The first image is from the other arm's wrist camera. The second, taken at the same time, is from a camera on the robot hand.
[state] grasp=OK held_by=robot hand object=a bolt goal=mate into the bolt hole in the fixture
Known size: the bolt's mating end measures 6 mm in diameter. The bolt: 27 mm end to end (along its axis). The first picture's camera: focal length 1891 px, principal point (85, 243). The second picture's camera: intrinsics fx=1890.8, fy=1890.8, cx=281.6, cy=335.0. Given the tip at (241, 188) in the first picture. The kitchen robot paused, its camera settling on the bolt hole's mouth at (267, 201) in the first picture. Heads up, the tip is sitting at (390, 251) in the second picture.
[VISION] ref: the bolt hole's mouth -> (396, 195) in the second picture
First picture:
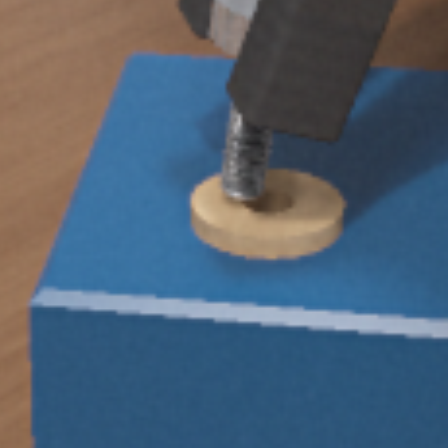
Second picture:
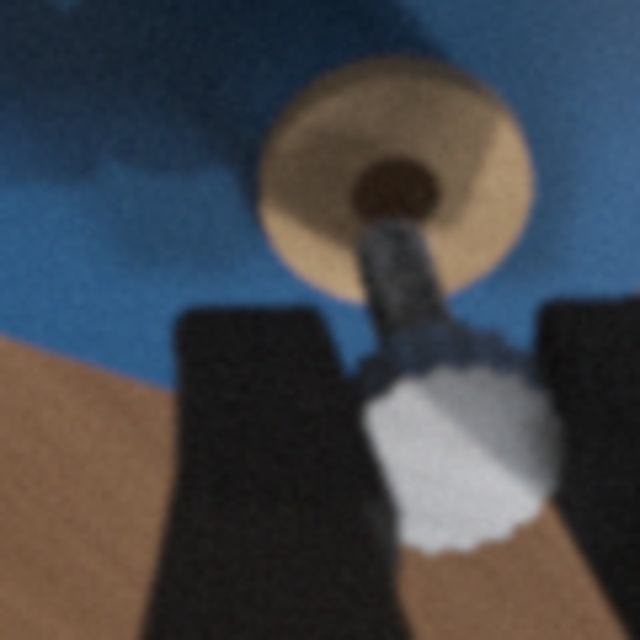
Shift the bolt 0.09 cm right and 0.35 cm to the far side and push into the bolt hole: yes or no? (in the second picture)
No. That move goes the wrong way. Tilt the bolt's tail end 5° left and 5° to the far side, pivoting on its tip. Shift the bolt 0.09 cm right and 0.35 cm to the near side. Then guide it straight in.
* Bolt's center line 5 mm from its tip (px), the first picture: (246, 155)
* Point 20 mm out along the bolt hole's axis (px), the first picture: (273, 60)
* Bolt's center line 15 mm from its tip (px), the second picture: (423, 360)
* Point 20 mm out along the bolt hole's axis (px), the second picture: (418, 361)
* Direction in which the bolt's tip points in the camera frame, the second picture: [-0.10, -0.53, 0.84]
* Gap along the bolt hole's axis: 0.22 cm
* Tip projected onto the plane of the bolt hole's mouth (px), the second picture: (388, 235)
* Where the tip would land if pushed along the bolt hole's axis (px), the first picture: (240, 203)
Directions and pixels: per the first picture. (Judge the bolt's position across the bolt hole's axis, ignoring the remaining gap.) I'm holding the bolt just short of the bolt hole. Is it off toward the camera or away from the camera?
It's off toward the camera.
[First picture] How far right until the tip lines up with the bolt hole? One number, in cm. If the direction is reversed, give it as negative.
0.35
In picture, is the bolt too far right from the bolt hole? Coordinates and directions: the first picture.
No
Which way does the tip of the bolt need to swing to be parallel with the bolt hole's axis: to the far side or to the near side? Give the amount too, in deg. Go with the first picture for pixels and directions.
Near side, 2°
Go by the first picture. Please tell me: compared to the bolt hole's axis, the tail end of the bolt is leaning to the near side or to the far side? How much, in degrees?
Near side, 2°
